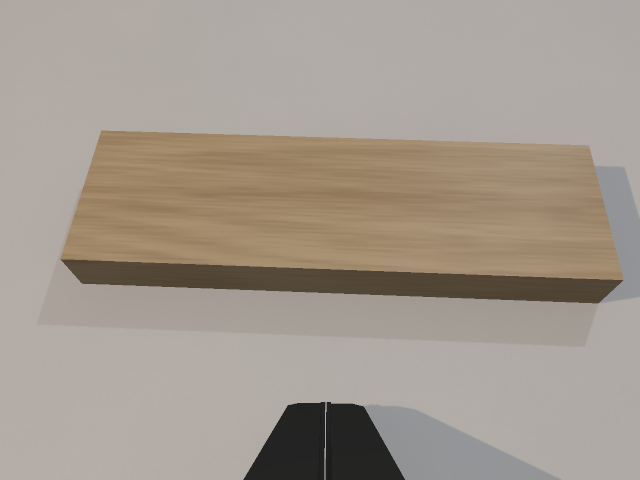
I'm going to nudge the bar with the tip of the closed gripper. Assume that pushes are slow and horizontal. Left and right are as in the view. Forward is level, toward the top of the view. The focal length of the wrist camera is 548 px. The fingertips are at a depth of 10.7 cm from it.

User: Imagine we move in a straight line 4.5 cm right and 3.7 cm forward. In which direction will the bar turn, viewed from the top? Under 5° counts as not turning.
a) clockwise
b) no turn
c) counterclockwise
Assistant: c
